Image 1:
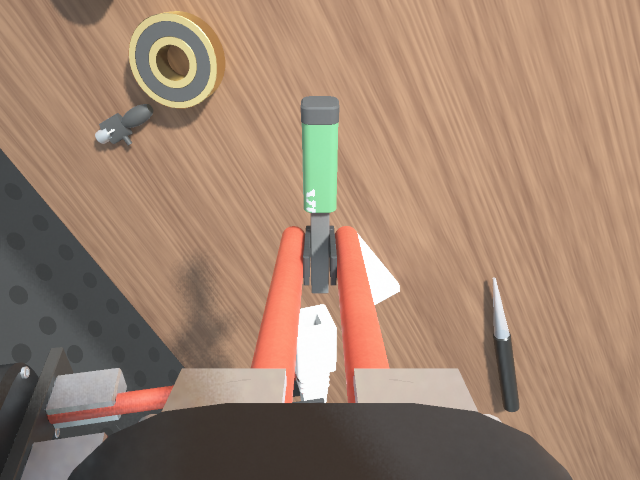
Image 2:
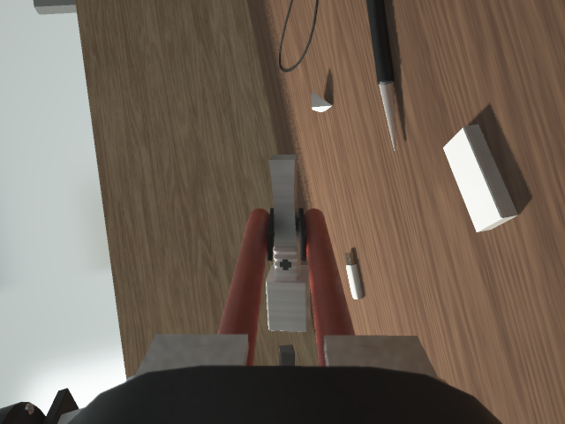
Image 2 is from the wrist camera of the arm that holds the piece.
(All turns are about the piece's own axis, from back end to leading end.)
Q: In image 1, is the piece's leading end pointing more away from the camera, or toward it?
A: toward

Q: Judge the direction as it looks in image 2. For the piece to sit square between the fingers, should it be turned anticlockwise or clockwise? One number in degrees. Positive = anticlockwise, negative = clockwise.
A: 7
